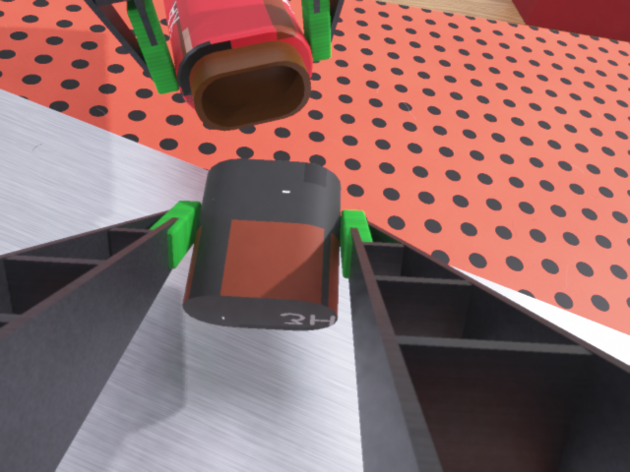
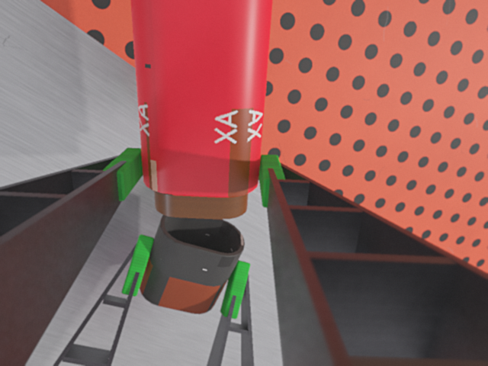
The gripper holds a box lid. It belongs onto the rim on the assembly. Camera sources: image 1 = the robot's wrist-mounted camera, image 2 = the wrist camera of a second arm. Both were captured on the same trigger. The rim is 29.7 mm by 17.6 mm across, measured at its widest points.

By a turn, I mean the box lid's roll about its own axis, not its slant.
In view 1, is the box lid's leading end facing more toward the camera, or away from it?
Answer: away
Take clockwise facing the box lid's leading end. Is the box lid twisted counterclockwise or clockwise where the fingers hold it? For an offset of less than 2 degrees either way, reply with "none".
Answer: none
